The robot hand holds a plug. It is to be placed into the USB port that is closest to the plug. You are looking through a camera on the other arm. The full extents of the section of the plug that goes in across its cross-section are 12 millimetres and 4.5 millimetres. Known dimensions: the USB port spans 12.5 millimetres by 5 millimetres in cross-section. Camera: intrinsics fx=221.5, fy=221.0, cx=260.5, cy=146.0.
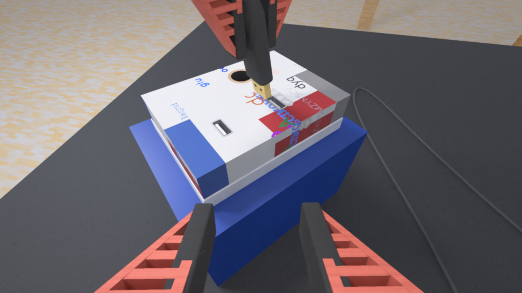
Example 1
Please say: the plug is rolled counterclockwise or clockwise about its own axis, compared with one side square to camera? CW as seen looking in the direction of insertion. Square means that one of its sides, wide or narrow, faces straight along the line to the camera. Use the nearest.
Counterclockwise
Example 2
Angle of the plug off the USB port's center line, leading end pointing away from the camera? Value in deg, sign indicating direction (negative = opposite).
10
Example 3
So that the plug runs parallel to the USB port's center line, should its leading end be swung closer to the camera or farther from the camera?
Closer
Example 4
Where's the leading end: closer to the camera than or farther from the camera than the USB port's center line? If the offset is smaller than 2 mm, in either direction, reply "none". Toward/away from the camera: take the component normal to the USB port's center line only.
Farther
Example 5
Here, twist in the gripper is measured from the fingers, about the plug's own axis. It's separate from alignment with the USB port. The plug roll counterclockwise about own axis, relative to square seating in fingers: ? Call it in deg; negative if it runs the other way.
0
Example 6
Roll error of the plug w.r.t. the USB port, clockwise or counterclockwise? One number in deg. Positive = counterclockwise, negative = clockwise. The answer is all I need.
-1
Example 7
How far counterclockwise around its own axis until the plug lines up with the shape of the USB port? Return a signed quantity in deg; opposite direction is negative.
1
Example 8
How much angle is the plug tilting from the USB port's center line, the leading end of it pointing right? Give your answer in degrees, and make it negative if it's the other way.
9
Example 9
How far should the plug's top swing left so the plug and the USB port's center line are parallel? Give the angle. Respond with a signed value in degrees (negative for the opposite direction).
-9
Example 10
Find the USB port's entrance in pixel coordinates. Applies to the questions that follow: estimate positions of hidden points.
(275, 102)
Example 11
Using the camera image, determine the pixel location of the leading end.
(262, 92)
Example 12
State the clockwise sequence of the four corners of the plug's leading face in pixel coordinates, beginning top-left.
(253, 89), (259, 86), (271, 96), (265, 100)
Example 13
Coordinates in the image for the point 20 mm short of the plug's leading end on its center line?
(257, 64)
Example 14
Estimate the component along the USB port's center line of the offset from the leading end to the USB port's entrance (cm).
0.4
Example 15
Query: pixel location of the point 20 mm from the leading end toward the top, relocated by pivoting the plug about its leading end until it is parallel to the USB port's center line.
(263, 60)
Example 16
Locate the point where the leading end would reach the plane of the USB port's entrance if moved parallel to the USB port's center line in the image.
(262, 98)
